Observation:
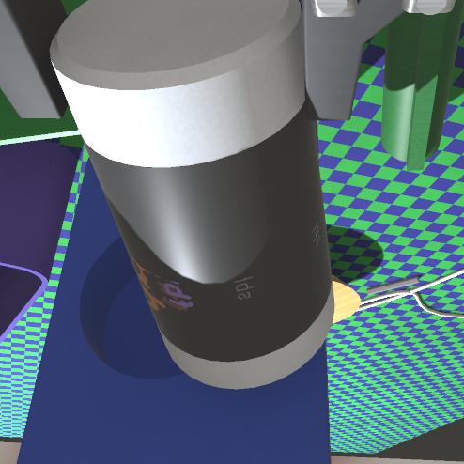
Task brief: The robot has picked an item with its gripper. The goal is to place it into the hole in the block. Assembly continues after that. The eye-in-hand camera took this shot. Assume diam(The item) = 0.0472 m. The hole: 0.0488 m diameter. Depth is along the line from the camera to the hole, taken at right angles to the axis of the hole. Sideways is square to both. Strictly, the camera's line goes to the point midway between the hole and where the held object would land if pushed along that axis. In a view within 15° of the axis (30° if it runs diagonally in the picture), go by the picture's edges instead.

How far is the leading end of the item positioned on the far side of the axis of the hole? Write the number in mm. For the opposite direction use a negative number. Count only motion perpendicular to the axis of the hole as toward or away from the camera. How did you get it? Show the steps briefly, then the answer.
Leading end at [250, 313], hole at [164, 292]
Gap along the axis ≈ 7.7 mm
Pushed straight in, it lands at [251, 322]
Its miss has a component of 59.4 px nearer to the camera
Scale that way ≈ 3.26 px/mm
Offset = 59.4 / 3.26 = 18.2 mm
=> -18.2

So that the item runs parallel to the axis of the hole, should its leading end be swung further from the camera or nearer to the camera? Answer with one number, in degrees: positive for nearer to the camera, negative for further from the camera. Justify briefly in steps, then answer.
Leading end at [250, 313]
50 mm back along its center line: [215, 176]
If it were straight, that would be at [234, 227]
The difference has a component of 59.0 px further from the camera
At about 3.93 px/mm, that's 59.0 / 3.93 = 15.0 mm
Its rear end leans asin(15.0 / 50) = 17° that way, so its leading end points nearer to the camera
=> -17

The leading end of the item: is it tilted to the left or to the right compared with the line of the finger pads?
Right

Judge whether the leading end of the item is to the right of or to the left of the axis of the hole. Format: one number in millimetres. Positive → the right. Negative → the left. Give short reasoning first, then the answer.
Leading end at [250, 313], hole at [164, 292]
Gap along the axis ≈ 7.7 mm
Pushed straight in, it lands at [251, 322]
Its miss has a component of 73.8 px to the right
Scale that way ≈ 3.55 px/mm
Offset = 73.8 / 3.55 = 20.8 mm
=> +20.8

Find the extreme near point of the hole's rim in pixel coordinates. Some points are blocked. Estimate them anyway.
[187, 371]

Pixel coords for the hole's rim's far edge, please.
[144, 224]

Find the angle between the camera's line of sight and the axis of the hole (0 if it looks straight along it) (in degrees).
25
